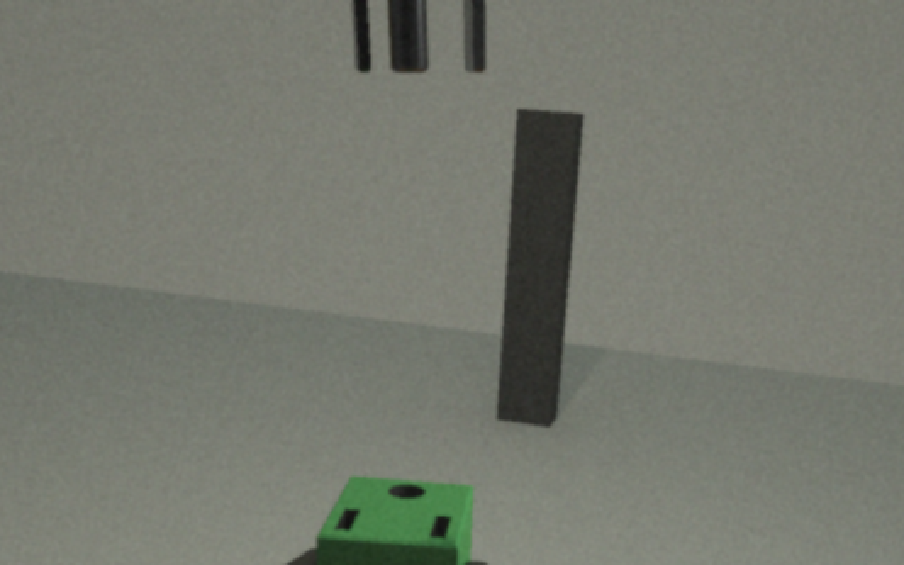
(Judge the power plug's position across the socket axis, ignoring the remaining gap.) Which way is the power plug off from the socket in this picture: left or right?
right

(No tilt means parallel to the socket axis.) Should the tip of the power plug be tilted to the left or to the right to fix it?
The tip should be tilted to the left.

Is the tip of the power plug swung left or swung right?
It's swung right.

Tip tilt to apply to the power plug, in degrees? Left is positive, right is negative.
+3°

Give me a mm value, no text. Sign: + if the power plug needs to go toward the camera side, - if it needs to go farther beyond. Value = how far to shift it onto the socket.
1.5

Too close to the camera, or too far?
Too far.
